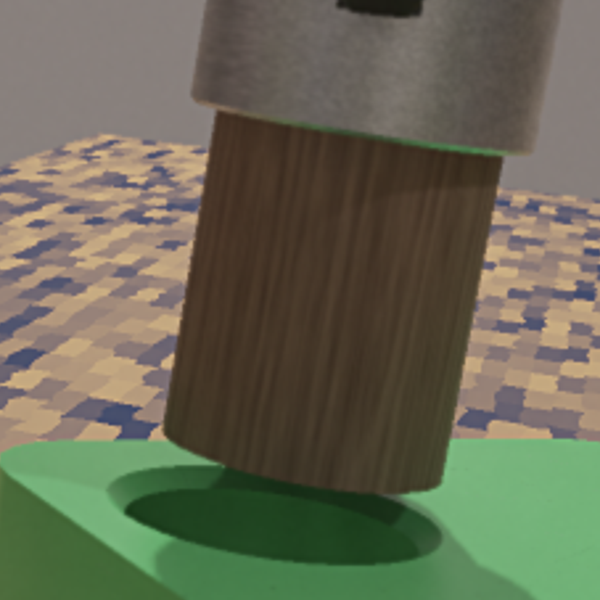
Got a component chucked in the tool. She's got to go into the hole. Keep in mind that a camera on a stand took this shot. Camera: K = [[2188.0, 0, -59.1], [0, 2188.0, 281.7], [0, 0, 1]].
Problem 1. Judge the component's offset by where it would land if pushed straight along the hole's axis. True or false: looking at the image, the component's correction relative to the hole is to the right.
False
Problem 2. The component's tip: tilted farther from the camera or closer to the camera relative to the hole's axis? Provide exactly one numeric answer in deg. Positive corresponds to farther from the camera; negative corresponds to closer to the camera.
-2
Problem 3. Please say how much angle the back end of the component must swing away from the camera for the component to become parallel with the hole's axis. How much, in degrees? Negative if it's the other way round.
-2
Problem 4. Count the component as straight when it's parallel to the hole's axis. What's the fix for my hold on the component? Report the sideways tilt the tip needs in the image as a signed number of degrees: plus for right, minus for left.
2°
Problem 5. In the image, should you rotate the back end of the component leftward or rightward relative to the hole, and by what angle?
Leftward, 2°
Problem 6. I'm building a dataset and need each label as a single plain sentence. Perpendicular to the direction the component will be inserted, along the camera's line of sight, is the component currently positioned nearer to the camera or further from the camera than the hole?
It is positioned further from the camera.
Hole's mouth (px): (272, 511)
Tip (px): (300, 453)
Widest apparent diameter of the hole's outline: 298 px
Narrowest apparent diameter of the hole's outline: 78 px
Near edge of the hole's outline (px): (266, 552)
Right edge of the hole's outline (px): (422, 533)
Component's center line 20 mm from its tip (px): (334, 263)
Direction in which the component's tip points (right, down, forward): [-0.15, 0.98, 0.15]
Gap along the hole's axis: 4.6 mm
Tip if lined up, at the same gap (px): (278, 467)
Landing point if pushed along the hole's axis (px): (295, 496)
